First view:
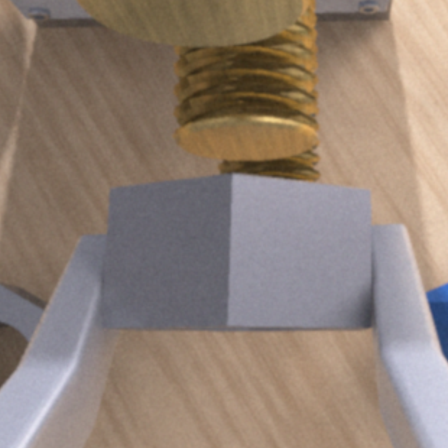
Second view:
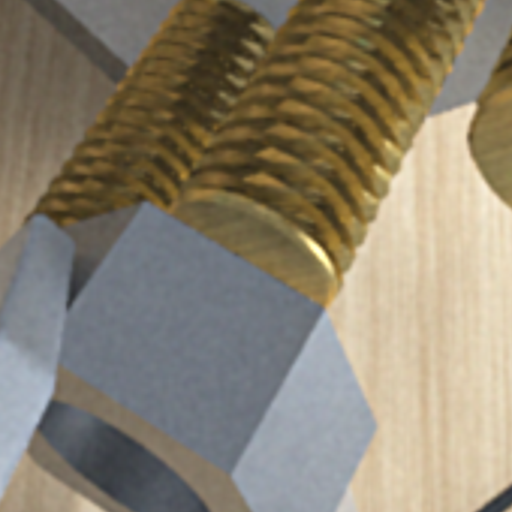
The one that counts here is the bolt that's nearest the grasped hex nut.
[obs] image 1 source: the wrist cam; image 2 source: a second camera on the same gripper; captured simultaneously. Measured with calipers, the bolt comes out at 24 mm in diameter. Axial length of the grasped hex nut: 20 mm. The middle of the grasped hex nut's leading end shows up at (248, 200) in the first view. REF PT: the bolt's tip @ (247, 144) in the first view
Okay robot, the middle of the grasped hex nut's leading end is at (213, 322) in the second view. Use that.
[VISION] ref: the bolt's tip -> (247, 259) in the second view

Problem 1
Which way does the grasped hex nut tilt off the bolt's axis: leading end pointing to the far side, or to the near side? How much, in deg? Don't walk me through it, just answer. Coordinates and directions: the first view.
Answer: 1° to the near side
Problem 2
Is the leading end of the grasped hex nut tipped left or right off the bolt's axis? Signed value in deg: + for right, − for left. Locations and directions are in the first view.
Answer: +2
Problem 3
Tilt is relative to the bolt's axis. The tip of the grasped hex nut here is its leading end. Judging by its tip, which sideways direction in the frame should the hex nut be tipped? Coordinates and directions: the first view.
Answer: Left
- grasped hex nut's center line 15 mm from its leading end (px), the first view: (245, 294)
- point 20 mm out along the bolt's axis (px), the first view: (248, 266)
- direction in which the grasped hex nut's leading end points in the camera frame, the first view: [0.00, -0.98, 0.20]
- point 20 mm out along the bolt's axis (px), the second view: (169, 397)
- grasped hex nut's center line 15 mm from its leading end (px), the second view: (146, 428)
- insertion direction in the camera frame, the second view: [0.48, -0.68, 0.56]
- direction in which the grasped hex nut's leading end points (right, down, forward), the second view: [0.52, -0.65, 0.55]
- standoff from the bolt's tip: 0.9 cm
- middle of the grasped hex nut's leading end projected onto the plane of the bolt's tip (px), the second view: (248, 259)
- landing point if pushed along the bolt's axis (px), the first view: (247, 144)
